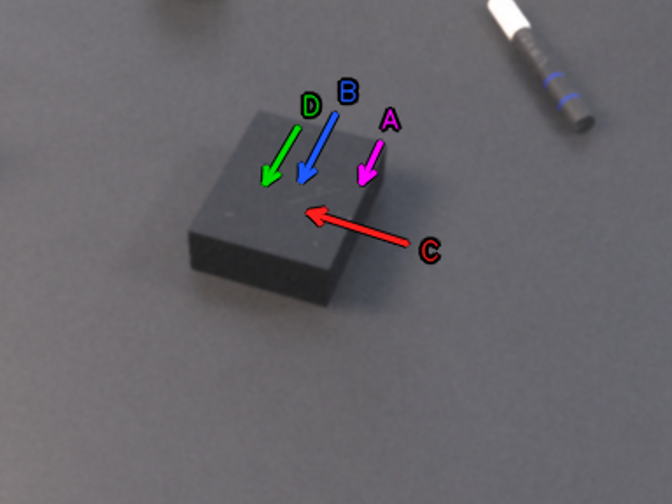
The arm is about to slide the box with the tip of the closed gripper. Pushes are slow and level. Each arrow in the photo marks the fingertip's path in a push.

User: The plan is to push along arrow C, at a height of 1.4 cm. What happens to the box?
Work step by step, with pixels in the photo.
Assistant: The push goes from (406, 243) to (309, 212).
In the photo, it goes mostly left.
The center of mass is at (291, 204).
The push's line passes through the center of mass.
Pushing left, through the center of mass, slides it with almost no turn.
Answer: It slides along with almost no turn.
